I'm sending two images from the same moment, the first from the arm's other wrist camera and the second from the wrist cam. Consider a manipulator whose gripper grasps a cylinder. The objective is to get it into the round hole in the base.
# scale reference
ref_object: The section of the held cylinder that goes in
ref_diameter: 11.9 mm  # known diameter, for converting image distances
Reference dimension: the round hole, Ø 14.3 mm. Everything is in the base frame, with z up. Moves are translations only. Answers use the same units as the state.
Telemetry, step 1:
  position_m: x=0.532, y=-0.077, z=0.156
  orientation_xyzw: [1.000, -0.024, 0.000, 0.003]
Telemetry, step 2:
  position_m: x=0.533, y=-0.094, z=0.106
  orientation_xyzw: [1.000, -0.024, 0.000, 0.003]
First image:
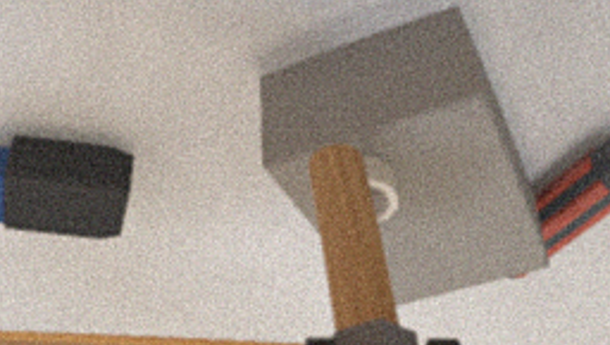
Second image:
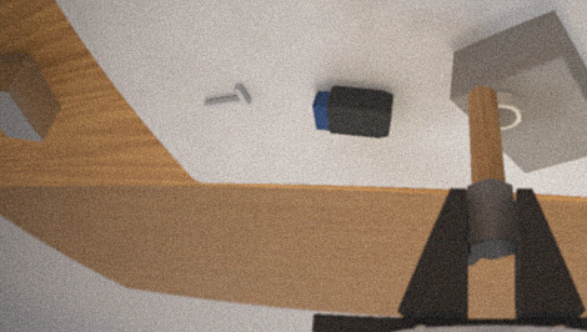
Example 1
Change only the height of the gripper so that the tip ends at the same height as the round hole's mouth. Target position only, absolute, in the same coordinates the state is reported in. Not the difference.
x=0.533, y=-0.094, z=0.103

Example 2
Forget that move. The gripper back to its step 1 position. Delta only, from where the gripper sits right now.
x=-0.001, y=0.017, z=0.050
